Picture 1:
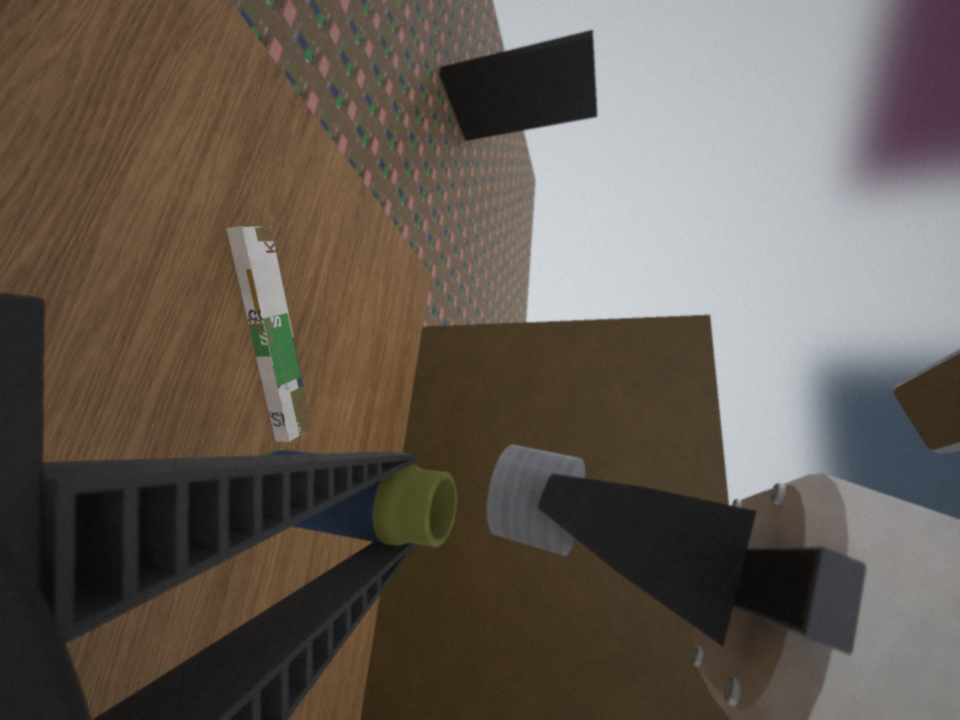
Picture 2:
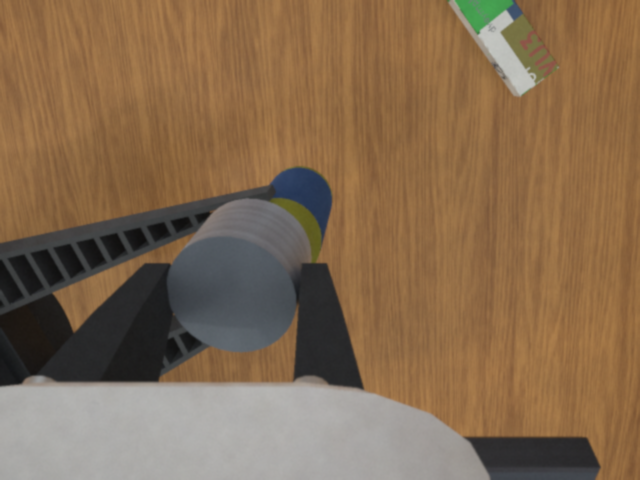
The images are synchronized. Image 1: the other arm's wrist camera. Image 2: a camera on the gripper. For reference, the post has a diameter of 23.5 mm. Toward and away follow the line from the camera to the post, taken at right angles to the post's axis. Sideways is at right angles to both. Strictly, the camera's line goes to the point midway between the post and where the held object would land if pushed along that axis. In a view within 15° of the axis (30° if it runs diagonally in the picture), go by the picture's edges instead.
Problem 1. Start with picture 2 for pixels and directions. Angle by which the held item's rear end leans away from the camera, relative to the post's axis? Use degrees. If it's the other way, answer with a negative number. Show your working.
Leading end at (255, 251)
20 mm back along its center line: (233, 291)
If it were straight, that would be at (237, 281)
The difference has a component of 11.0 px away from the camera
At about 4.24 px/mm, that's 11.0 / 4.24 = 2.6 mm
Its rear end leans asin(2.6 / 20) = 7° that way, so its leading end points towards the camera
So: 7

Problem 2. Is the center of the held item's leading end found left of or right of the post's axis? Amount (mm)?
left, 4.3 mm

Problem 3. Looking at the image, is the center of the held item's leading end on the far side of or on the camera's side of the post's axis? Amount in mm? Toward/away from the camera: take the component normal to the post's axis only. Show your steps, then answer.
Picture 2: leading end at (255, 251), post at (270, 257)
Picture 1: leading end at (505, 488), post at (443, 508)
Let g be the gap along the axis, d the offset away from picture 2's camera, and s the offset to the right in picture 2
s ≈ -4.3 mm
In picture 2 it looks 0.3 mm out along the axis: 0.37 g + 0.93 d + 0.03 s = 0.3
In picture 1 it looks 18.6 mm out along the axis: 0.91 g - 0.21 d + 0.35 s = 18.6
Solving: g = 20.3 mm, d = -7.6 mm
So: camera's side, 7.6 mm

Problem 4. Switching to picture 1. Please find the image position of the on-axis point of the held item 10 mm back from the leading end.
(534, 496)

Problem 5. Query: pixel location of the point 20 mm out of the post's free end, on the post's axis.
(500, 517)

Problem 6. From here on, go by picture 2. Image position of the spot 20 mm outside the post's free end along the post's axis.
(257, 284)

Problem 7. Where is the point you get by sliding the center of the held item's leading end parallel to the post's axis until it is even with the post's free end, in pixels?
(269, 228)

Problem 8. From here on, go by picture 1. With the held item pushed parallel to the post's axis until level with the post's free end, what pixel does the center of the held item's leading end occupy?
(447, 481)

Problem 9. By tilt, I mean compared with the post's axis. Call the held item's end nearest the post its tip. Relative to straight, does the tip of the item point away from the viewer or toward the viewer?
away

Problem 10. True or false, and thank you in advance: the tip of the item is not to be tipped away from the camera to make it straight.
True
